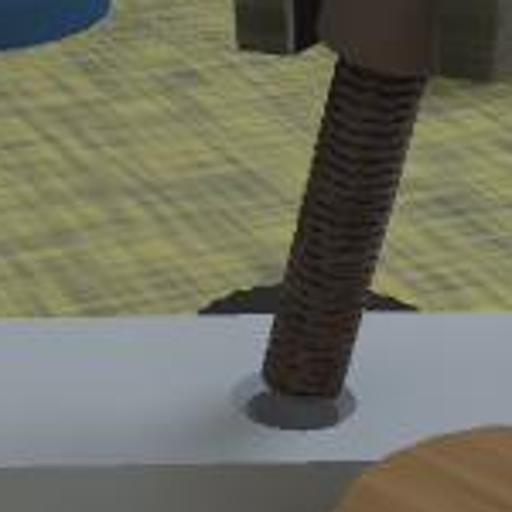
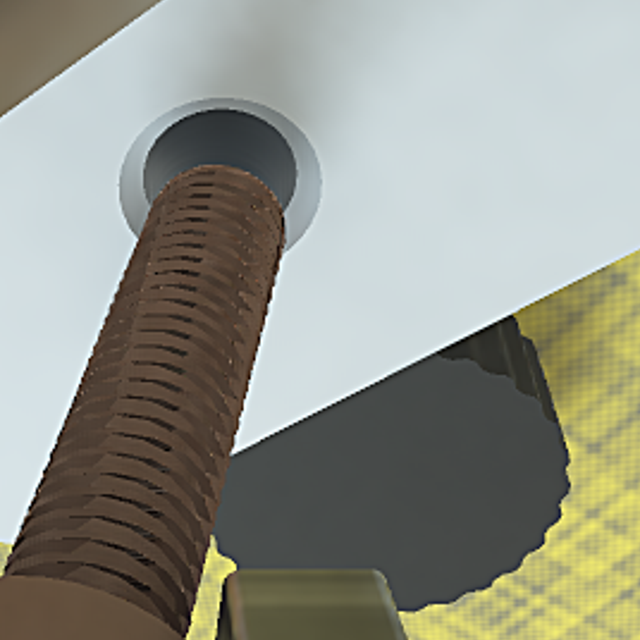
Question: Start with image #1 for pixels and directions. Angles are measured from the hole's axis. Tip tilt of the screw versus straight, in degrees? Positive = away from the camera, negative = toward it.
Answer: +5°

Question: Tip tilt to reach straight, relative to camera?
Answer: 5° toward the camera.

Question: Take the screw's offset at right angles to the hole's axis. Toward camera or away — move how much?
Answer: 1.9 mm toward the camera.

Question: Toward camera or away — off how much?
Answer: 1.9 mm away from the camera.

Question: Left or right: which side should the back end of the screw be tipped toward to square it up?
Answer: Left

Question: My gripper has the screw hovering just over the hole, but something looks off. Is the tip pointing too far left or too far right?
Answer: Too far left.

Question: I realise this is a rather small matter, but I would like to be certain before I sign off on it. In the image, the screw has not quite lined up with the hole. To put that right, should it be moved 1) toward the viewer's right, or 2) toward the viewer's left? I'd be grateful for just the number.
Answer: 2

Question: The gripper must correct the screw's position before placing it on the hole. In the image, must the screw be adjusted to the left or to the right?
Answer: To the left

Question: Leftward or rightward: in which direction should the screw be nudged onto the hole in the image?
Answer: Leftward
